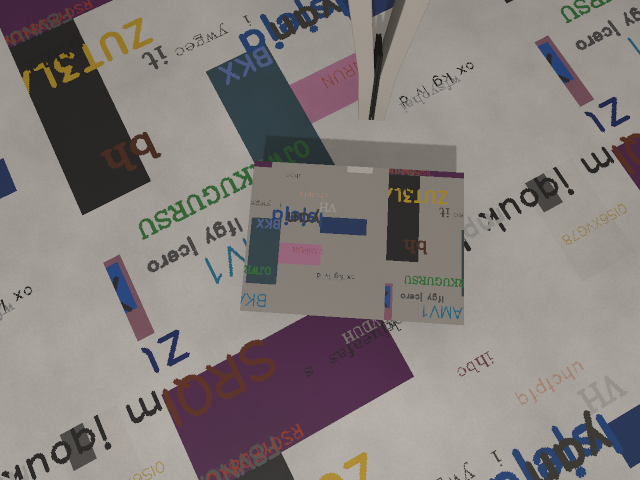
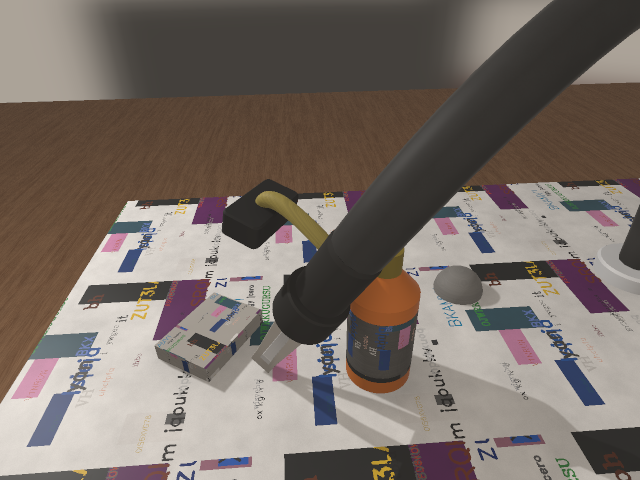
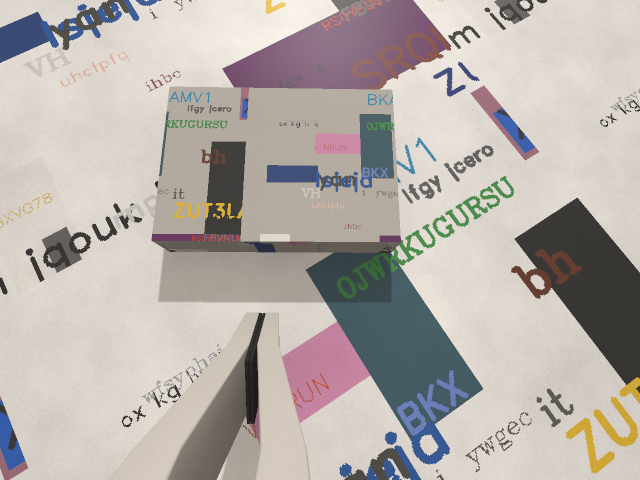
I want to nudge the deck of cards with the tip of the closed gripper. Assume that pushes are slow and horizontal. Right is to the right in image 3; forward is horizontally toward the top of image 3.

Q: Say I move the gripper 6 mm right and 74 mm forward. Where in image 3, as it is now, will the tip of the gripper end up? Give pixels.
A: (282, 163)

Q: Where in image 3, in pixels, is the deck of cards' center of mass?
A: (281, 170)

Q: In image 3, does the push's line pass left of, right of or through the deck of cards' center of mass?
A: Through it

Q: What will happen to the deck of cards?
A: It slides along with almost no turn.

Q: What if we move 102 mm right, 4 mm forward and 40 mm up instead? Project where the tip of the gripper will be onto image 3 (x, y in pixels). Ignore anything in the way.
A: (596, 325)

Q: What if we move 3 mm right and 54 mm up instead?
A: (248, 342)
